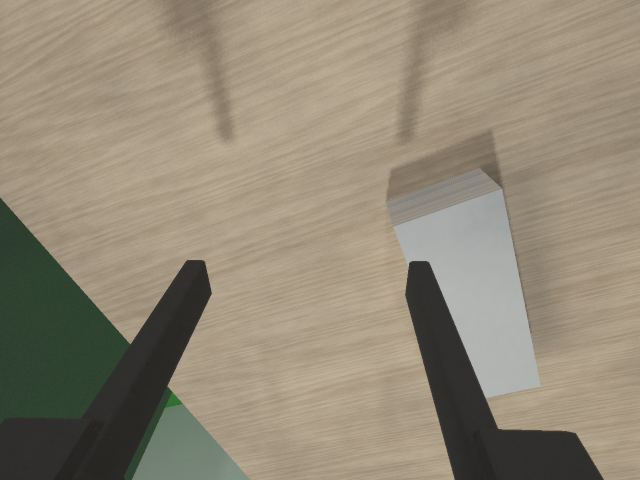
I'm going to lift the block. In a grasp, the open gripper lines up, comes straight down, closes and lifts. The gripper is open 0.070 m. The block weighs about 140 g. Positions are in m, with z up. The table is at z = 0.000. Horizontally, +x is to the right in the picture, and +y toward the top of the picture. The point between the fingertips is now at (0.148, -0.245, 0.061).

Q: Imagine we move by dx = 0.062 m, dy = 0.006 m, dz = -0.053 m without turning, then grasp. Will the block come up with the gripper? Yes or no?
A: Yes

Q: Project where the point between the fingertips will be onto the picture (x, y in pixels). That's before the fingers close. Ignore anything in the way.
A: (446, 204)

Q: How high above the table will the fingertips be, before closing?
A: 0.008 m

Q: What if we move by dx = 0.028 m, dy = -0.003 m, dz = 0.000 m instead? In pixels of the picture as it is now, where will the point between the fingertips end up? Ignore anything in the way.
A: (386, 286)

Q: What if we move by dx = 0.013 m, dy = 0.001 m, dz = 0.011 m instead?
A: (344, 297)

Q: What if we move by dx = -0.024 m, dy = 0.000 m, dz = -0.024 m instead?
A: (252, 242)

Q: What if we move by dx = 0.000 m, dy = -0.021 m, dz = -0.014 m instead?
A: (309, 299)

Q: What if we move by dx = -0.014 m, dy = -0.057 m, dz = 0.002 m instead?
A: (276, 387)

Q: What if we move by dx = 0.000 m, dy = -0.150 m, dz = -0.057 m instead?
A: (316, 402)

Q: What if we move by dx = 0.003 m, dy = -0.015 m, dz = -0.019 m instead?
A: (316, 280)
